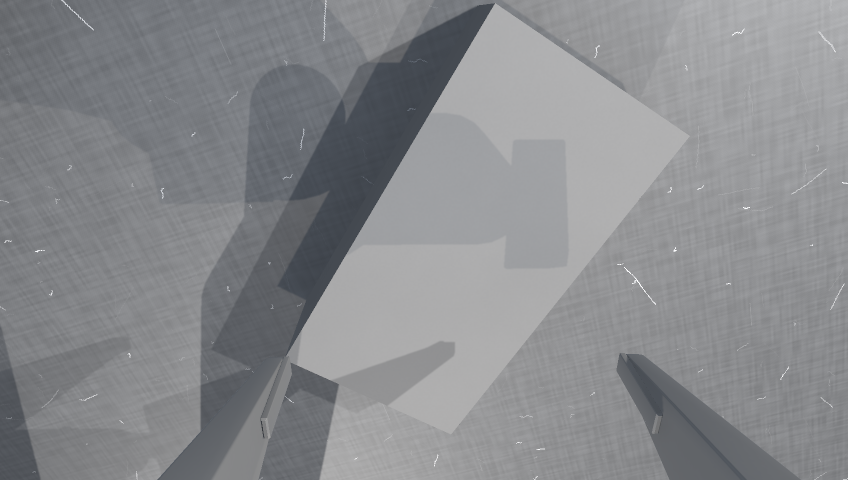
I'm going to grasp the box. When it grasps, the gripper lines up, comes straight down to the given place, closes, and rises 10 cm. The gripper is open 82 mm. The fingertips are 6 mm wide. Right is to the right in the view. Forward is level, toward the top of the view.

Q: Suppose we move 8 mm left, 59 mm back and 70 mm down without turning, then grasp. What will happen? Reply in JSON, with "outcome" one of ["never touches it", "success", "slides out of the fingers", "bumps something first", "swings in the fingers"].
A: {"outcome": "slides out of the fingers"}
